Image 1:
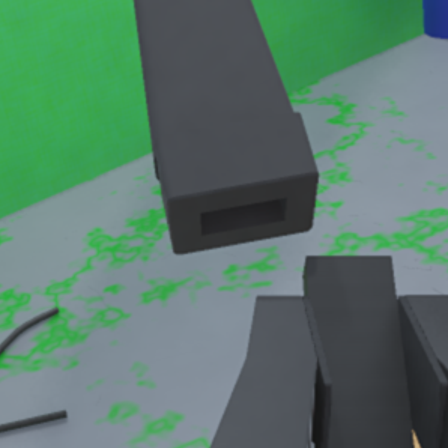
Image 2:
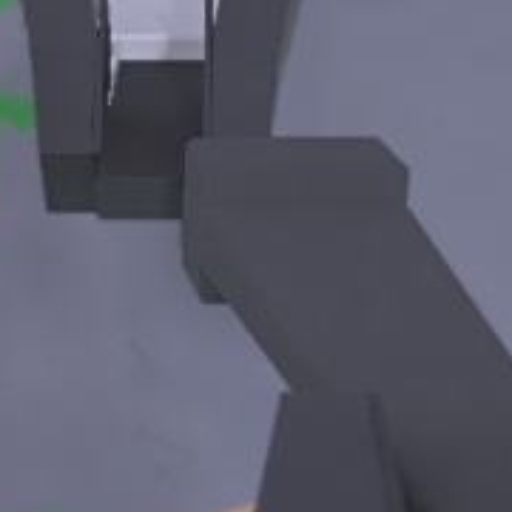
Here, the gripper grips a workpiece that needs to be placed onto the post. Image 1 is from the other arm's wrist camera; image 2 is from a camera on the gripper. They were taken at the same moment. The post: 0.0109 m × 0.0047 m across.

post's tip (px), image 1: [346, 266]
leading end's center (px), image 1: [243, 217]
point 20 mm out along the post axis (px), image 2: [142, 271]
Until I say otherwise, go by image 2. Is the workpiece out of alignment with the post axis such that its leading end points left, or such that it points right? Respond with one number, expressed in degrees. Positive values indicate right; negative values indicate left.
-10
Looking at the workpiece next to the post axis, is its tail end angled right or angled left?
right
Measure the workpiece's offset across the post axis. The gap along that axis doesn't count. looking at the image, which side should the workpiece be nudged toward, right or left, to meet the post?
left
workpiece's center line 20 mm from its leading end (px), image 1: [214, 100]
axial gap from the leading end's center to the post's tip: 0.65 cm
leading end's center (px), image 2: [280, 202]
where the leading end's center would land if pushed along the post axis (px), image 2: [278, 181]
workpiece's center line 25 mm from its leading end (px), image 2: [342, 289]
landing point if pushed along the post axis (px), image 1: [244, 258]
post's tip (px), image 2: [149, 198]
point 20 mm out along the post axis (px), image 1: [335, 146]
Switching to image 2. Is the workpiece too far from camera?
No
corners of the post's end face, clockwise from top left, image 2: [96, 176], [202, 176], [202, 221], [97, 220]
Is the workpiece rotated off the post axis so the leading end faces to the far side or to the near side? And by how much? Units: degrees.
2° to the far side
